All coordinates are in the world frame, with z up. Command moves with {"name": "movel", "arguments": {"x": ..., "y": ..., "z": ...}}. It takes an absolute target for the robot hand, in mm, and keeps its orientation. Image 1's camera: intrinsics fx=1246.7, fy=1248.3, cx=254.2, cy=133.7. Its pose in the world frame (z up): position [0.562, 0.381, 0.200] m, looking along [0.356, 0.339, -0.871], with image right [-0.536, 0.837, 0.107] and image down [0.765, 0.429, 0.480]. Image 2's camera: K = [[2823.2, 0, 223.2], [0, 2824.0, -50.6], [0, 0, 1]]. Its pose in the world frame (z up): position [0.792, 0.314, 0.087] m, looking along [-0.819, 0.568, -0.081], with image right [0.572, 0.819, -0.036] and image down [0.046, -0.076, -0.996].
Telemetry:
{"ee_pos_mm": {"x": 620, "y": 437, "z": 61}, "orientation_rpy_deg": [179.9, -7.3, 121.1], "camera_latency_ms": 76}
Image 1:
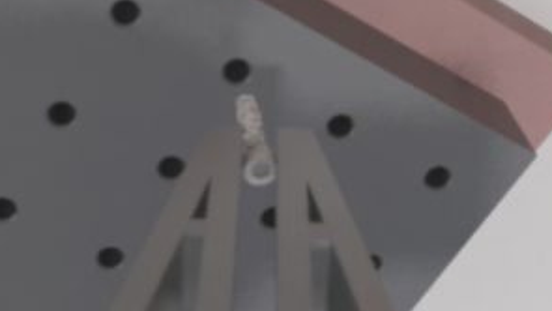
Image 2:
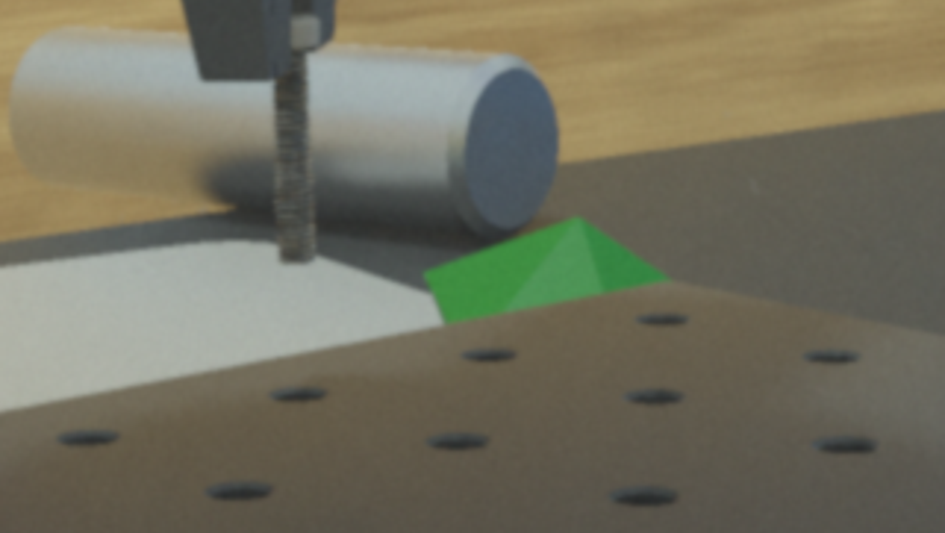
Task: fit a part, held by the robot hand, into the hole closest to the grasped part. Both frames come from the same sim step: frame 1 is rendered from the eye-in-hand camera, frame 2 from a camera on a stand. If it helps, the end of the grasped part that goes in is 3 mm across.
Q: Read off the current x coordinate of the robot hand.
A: 620 mm

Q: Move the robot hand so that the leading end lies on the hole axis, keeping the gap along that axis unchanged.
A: {"name": "movel", "arguments": {"x": 620, "y": 437, "z": 61}}

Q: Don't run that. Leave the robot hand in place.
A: {"name": "movel", "arguments": {"x": 620, "y": 437, "z": 61}}
